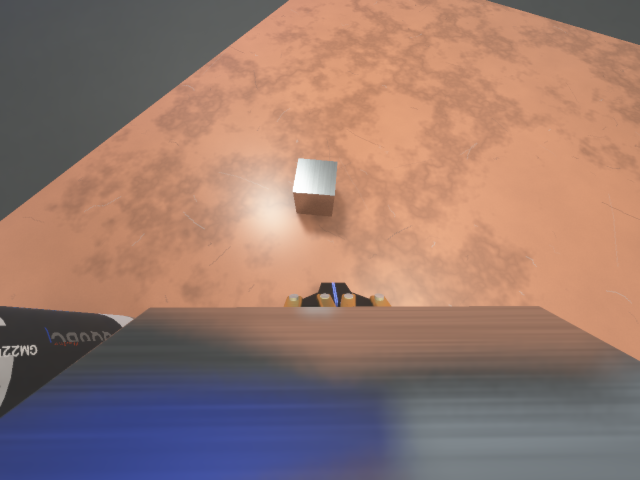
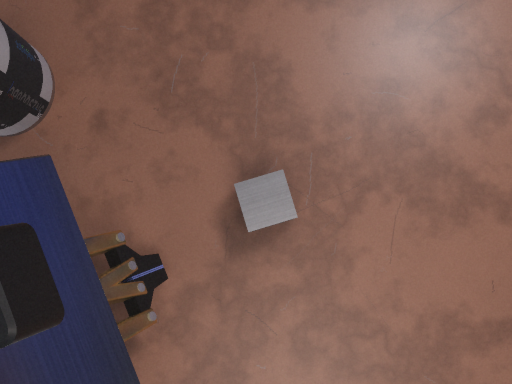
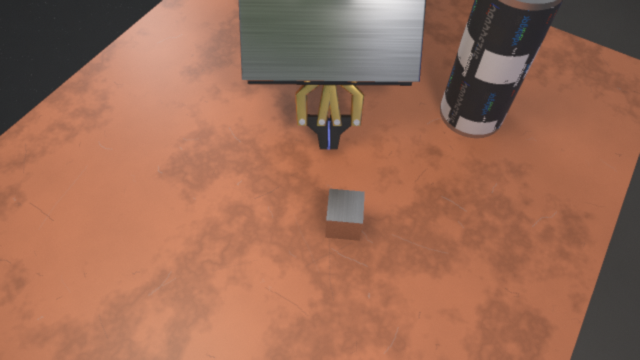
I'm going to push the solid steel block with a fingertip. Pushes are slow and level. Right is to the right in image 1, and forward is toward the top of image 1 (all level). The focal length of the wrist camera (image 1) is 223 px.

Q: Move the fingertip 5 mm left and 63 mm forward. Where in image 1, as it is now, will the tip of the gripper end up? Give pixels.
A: [323, 198]

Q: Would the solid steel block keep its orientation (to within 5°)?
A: No.
